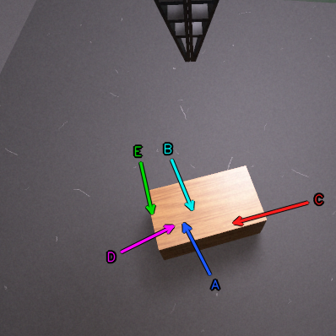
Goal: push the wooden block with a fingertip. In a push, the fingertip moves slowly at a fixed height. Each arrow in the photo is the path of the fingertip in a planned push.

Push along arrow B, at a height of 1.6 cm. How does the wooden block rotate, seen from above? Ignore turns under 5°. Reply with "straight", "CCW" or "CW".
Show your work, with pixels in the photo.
The push goes from [171, 160] to [192, 209].
In the photo, it goes mostly down.
The center of mass is at [205, 212].
The push's line passes left of the center of mass.
Pushing down, left of the center of mass, turns it counterclockwise.
Answer: CCW
